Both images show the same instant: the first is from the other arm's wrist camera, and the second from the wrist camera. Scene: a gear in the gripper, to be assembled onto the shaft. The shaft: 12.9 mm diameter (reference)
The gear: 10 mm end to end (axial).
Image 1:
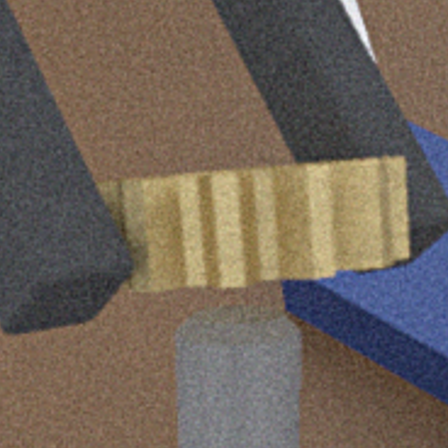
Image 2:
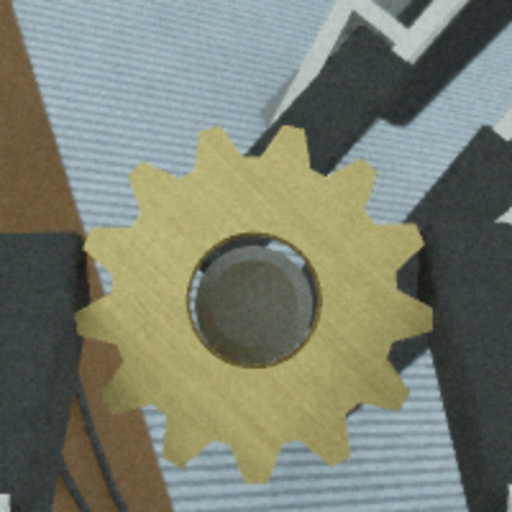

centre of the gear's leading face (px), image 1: (235, 269)
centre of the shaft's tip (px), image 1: (236, 314)
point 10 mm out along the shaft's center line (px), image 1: (235, 214)
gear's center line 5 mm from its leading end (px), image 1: (230, 218)
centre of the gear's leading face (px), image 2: (253, 300)
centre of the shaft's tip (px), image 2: (253, 302)
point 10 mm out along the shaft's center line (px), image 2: (254, 292)
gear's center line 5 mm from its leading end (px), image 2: (253, 300)
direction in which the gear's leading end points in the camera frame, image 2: [0.02, 0.13, 0.99]
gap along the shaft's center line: 5 mm
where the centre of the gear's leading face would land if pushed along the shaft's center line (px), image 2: (253, 304)
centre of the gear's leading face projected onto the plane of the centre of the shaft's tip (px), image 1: (235, 314)

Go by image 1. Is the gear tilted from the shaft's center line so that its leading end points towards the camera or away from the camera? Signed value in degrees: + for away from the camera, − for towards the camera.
-5

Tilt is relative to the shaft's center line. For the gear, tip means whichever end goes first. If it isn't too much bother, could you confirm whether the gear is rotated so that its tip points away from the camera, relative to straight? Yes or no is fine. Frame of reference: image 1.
No

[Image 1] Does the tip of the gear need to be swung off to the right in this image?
No.

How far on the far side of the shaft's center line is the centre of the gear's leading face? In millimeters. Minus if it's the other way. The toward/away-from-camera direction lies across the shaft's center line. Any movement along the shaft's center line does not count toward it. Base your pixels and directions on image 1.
0

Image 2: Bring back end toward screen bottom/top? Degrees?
Toward screen top, 6°

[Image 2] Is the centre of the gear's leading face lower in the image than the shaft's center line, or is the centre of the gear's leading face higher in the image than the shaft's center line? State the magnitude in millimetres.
0 mm

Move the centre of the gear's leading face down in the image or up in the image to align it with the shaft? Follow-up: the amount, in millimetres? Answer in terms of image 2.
0 mm
